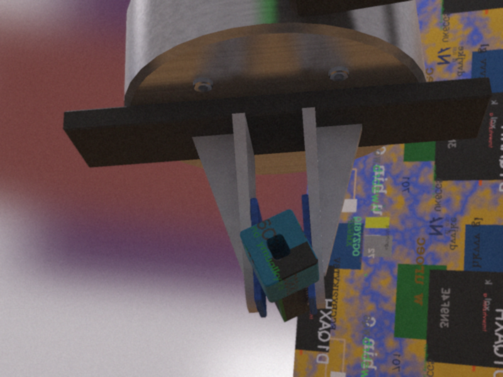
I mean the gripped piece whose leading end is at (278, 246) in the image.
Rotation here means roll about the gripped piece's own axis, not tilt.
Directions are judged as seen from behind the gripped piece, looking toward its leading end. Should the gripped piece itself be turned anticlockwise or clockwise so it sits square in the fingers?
Anticlockwise

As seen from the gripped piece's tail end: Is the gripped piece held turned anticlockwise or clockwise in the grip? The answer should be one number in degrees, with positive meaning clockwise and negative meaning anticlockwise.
22

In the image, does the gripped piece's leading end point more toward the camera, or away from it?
Toward
